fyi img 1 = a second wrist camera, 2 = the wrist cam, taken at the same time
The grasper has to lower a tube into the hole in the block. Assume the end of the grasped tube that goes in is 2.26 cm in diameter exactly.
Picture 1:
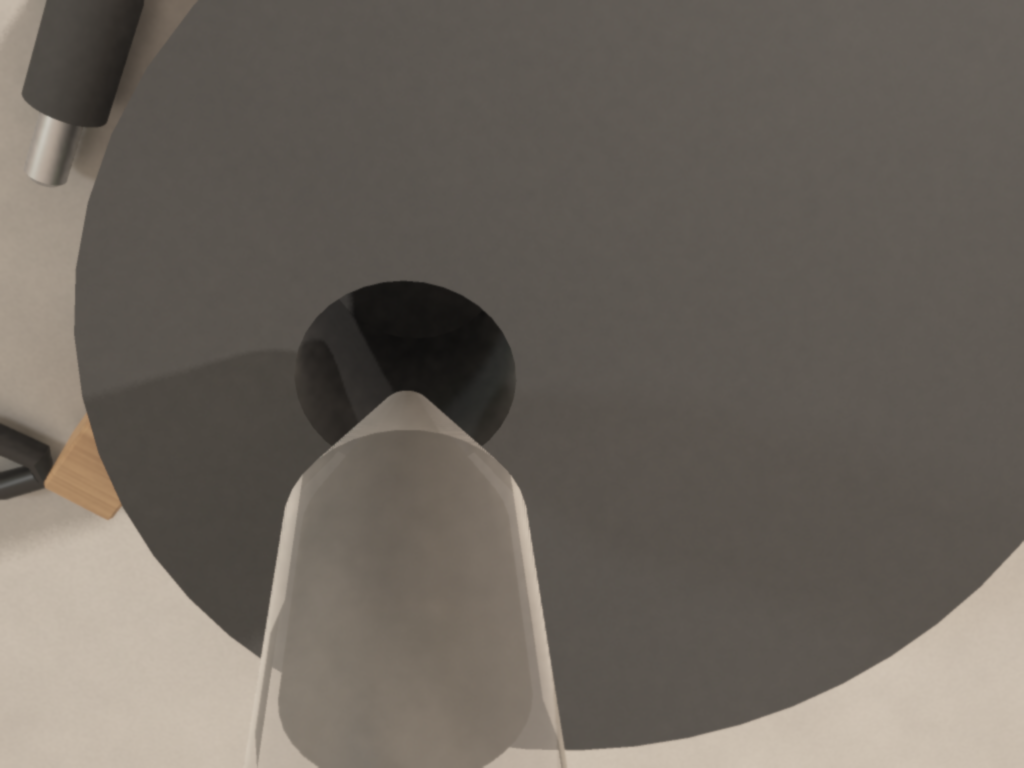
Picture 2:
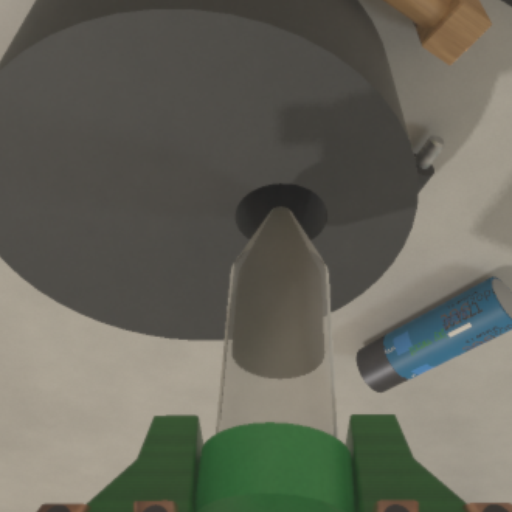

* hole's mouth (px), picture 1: (406, 381)
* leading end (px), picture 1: (406, 412)
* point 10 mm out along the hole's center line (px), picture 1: (402, 430)
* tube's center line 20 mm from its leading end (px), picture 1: (406, 528)
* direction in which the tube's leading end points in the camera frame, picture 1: [-0.09, -0.52, 0.85]
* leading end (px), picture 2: (280, 214)
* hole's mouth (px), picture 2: (281, 217)
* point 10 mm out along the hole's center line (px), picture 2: (282, 246)
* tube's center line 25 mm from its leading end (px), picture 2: (279, 292)
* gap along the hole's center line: 2 mm
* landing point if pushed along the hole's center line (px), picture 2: (280, 209)
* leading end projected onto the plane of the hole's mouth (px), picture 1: (407, 404)

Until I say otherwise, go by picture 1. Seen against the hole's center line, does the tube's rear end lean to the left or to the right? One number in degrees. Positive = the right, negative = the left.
+2

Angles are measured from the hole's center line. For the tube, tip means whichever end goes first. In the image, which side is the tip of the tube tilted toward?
Left

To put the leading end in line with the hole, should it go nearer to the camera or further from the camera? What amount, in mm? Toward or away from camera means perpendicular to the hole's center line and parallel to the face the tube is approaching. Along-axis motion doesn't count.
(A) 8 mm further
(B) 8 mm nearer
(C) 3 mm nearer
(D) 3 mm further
C

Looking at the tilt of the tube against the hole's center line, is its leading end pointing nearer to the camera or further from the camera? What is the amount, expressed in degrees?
1 degree nearer

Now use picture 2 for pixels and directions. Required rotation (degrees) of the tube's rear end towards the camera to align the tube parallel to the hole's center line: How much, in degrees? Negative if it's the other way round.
-1
